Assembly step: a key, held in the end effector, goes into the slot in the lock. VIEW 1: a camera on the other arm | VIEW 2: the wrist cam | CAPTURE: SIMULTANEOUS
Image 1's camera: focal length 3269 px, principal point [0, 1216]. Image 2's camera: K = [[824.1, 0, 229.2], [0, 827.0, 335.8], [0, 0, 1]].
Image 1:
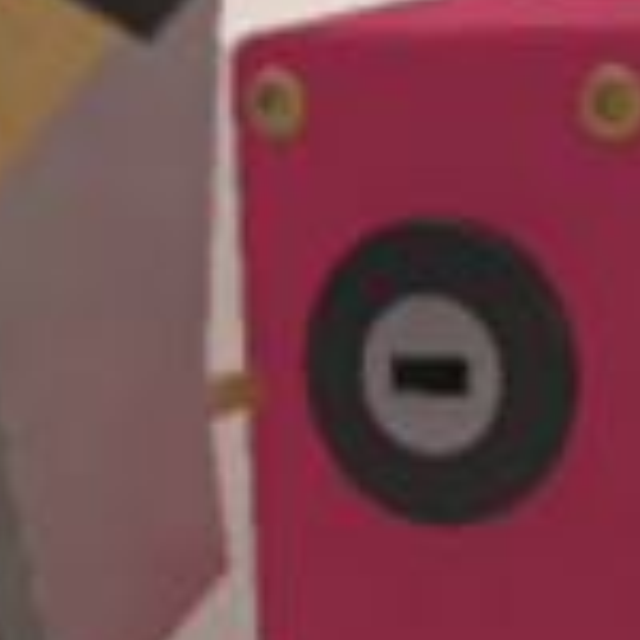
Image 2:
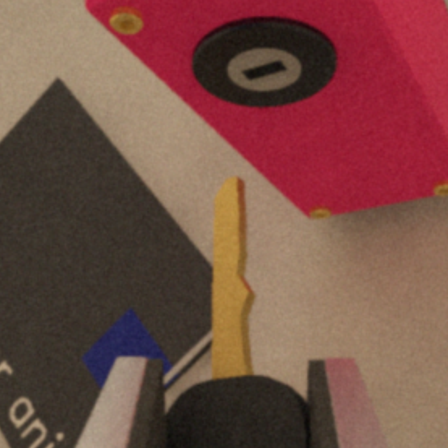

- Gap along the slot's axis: 21.1 mm
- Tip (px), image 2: [235, 180]
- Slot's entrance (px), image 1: [430, 375]
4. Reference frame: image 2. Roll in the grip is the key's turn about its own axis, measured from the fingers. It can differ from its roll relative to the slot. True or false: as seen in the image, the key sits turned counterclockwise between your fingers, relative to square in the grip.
True
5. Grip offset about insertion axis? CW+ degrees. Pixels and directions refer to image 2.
-31°
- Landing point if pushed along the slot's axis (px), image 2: [236, 66]
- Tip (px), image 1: [250, 386]
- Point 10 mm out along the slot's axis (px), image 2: [264, 122]
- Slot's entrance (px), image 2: [264, 70]
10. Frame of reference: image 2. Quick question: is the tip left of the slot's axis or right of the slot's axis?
Left
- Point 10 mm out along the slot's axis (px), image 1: [368, 400]
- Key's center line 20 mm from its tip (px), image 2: [234, 296]
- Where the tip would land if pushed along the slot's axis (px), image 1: [388, 334]
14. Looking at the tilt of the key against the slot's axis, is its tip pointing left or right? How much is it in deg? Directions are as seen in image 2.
0 degrees
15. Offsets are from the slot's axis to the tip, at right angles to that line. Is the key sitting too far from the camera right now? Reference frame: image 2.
No
